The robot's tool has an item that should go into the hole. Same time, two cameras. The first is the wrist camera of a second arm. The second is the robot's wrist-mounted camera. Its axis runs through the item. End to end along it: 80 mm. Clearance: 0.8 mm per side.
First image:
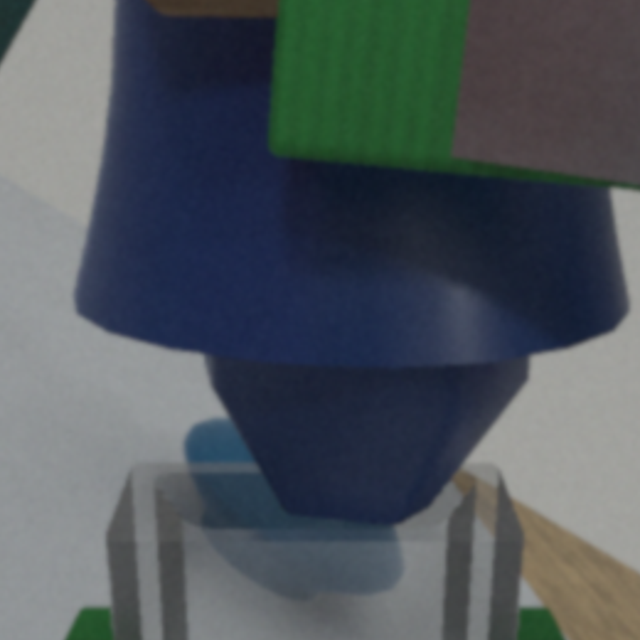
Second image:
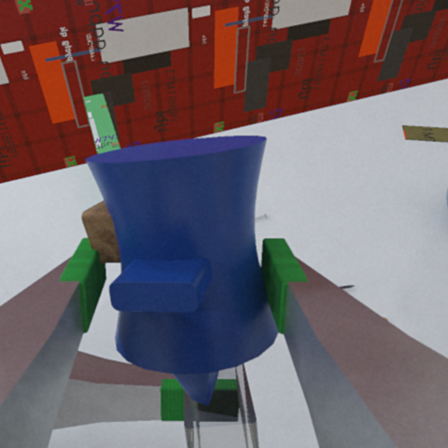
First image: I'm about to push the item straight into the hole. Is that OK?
No. Roll the item 14.4° counterclockwise, as seen from its tail end. Move the item 3 mm left and 4 mm farther from the camera. Then slide it straight in.
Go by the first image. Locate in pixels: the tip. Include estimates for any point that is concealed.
(347, 508)
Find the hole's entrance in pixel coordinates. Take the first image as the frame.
(315, 498)
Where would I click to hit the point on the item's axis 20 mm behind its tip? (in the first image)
(350, 318)
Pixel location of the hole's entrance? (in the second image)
(215, 383)
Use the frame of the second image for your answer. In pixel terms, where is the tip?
(204, 388)
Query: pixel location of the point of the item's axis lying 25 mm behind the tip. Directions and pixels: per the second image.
(196, 319)
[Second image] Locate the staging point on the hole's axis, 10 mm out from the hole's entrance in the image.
(212, 356)
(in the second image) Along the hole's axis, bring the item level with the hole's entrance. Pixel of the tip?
(204, 390)
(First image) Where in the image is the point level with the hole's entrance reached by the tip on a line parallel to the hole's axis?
(347, 514)
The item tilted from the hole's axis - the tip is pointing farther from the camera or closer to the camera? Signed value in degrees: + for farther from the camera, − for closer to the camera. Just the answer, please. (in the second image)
0.4
